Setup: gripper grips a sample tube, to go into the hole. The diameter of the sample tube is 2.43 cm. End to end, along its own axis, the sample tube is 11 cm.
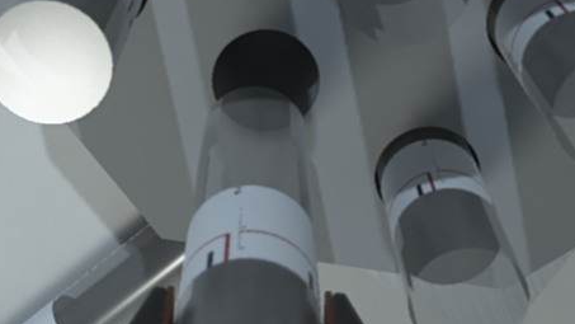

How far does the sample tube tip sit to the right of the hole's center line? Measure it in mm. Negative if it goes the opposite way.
-2.5
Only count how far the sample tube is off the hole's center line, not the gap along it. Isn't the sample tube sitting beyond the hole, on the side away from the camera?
Yes
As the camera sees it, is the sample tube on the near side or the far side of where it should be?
the far side
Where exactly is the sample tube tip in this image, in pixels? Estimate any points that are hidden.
[254, 133]
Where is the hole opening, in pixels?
[265, 81]
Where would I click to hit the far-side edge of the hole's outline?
[264, 131]
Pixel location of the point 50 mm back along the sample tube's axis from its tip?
[251, 231]
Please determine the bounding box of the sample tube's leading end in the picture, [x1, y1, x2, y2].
[208, 90, 300, 175]
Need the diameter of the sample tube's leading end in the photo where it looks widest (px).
92 px
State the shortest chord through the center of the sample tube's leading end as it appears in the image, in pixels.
85 px
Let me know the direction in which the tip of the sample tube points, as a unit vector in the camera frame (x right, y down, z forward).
[0.03, -0.34, 0.94]
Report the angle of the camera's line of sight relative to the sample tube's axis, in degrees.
22°
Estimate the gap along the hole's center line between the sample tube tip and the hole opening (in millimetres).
13.4 mm
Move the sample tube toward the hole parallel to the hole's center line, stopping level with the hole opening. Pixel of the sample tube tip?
[255, 112]
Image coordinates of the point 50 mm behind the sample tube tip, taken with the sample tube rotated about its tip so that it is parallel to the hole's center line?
[251, 231]
